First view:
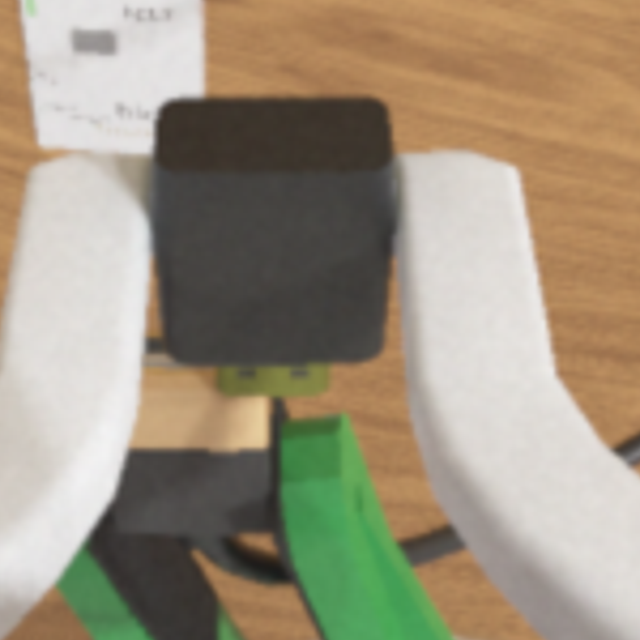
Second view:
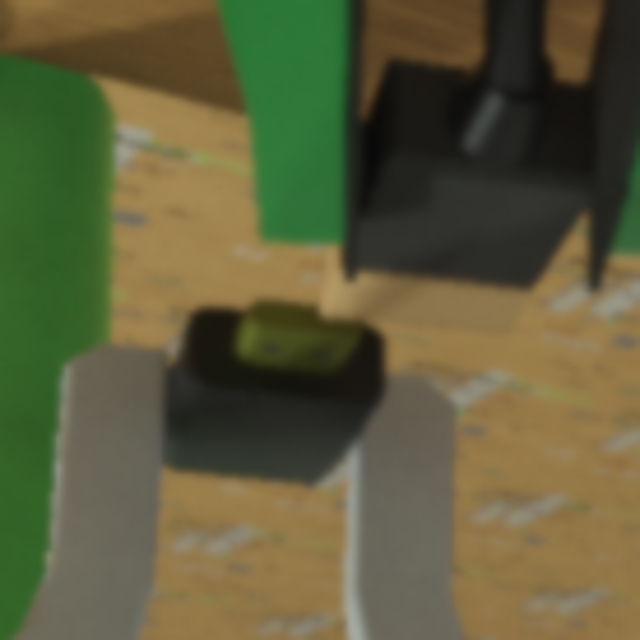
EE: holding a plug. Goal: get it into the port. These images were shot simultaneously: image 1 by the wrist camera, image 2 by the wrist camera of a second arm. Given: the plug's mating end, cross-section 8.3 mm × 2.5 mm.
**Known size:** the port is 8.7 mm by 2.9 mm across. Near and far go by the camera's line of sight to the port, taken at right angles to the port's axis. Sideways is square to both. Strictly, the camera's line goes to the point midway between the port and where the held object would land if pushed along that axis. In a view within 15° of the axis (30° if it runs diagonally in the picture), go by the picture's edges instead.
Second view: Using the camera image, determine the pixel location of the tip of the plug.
(306, 318)

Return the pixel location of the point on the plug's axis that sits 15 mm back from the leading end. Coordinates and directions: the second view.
(269, 392)

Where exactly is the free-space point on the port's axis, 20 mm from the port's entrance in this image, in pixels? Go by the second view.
(363, 379)

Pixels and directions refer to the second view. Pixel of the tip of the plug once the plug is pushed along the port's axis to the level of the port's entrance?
(308, 312)

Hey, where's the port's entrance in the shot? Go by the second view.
(414, 277)

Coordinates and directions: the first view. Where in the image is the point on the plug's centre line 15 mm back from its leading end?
(273, 257)

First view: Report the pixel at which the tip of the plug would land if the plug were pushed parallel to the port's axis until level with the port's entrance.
(273, 391)

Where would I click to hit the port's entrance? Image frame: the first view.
(172, 353)

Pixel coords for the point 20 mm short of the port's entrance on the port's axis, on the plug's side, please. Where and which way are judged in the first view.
(148, 179)

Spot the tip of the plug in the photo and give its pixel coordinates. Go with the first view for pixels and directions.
(273, 384)

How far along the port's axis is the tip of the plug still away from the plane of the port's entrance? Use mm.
0.9 mm

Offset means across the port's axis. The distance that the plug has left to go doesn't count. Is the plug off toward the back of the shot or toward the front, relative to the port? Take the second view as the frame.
Toward the front

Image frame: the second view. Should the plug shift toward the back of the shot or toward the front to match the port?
Toward the back

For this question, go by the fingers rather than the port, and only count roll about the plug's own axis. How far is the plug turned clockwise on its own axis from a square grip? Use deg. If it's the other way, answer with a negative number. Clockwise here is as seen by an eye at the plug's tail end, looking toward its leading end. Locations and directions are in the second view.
-1
